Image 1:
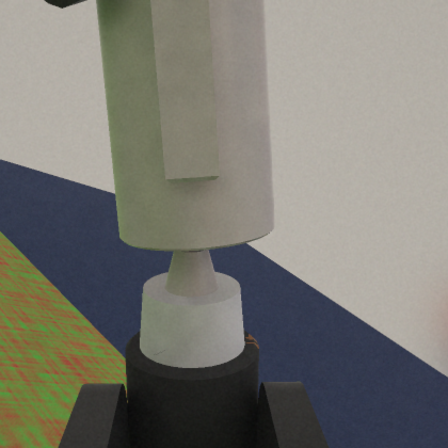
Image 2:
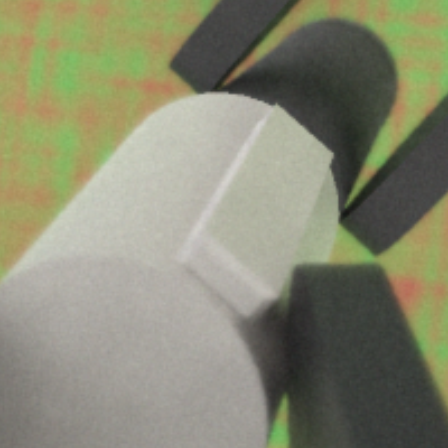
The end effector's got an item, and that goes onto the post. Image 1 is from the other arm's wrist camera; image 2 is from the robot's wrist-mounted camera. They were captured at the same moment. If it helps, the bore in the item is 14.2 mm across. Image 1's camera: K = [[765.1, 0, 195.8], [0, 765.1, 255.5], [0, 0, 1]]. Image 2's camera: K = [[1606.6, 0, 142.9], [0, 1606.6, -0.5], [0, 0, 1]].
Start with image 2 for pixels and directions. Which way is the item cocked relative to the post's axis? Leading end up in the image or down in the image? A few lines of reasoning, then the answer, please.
Leading end at [223, 204]
30 mm back along its center line: [138, 353]
If it were straight, that would be at [138, 305]
The difference has a component of 48.8 px down in the image
At about 16.35 px/mm, that's 48.8 / 16.35 = 3.0 mm
Its tail end leans asin(3.0 / 30) = 6° that way, so its leading end points up in the image
Answer: Up
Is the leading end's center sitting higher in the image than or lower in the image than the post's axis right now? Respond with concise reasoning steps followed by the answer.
Leading end at [223, 204], post at [220, 220]
Gap along the axis ≈ 2.5 mm
Pushed straight on, it lands at [228, 198]
Its miss has a component of 22.2 px up in the image
Scale that way ≈ 12.39 px/mm
Offset = 22.2 / 12.39 = 1.8 mm
Answer: Higher
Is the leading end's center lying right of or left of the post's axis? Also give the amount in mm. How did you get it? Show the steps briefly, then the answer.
Leading end at [223, 204], post at [220, 220]
Gap along the axis ≈ 2.5 mm
Pushed straight on, it lands at [228, 198]
Its miss has a component of 7.4 px right
Scale that way ≈ 12.41 px/mm
Offset = 7.4 / 12.41 = 0.6 mm
Answer: Right, 0.6 mm
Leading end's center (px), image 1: [197, 231]
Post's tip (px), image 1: [191, 247]
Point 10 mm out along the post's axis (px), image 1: [190, 164]
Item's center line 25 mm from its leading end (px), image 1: [181, 6]
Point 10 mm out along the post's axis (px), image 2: [197, 249]
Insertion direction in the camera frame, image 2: [0.22, -0.08, 0.97]
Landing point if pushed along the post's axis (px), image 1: [197, 251]
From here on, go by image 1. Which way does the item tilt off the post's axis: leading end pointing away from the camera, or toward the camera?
Toward
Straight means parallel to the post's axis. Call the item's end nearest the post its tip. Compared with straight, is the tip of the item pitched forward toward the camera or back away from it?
The tip is pitched forward toward the camera.
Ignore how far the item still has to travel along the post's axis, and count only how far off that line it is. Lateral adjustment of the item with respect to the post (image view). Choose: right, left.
Left
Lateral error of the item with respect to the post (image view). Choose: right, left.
Right
